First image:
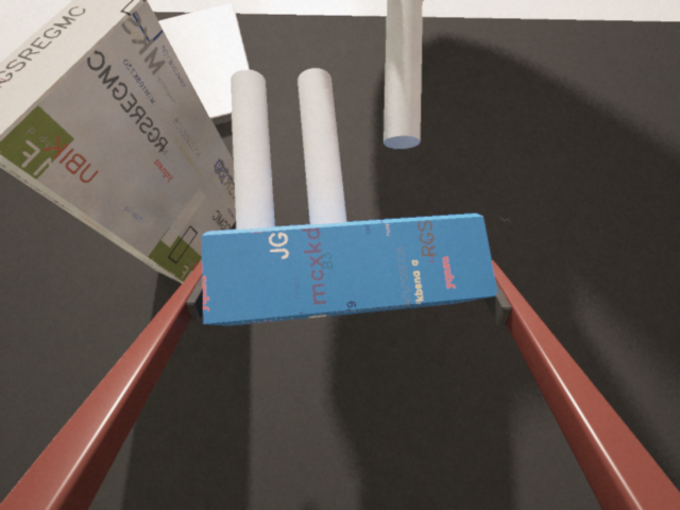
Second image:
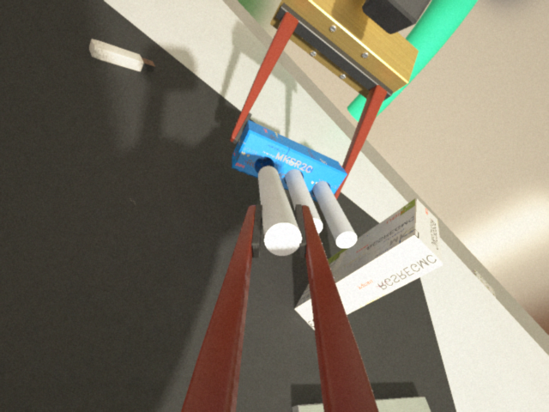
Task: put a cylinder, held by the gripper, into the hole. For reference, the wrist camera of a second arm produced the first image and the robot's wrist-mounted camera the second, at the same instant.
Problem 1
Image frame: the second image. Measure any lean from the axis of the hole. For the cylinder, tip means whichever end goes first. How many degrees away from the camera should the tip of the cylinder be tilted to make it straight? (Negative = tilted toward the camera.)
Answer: -12°

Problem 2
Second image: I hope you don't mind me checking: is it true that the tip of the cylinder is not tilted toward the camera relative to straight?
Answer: Yes

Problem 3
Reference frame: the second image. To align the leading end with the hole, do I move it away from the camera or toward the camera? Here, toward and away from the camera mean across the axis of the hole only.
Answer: away

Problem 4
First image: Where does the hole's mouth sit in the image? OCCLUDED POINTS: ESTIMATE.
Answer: [399, 233]

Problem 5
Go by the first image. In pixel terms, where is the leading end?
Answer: [401, 142]

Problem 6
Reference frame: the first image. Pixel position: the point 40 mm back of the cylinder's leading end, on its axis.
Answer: [404, 23]

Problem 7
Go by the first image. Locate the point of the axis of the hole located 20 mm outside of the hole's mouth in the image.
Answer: [391, 176]

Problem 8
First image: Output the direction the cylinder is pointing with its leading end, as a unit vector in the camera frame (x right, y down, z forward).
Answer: [-0.03, 1.00, -0.05]

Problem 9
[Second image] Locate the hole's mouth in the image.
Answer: [264, 166]

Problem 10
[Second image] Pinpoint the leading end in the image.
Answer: [268, 176]

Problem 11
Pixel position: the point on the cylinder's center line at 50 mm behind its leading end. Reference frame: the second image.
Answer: [275, 207]

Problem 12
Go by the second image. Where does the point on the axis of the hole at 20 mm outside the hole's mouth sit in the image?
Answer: [266, 179]

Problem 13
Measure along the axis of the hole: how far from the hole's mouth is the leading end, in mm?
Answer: 28.9 mm

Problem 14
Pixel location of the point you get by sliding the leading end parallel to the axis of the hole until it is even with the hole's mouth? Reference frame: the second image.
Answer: [264, 156]

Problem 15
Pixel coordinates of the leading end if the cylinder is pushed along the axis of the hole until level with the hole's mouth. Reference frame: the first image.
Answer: [414, 227]

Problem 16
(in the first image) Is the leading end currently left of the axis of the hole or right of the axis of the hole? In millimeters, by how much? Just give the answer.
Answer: right, 4.7 mm

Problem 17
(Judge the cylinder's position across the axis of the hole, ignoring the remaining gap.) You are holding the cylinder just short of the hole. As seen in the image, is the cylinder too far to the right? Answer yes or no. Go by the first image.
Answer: Yes
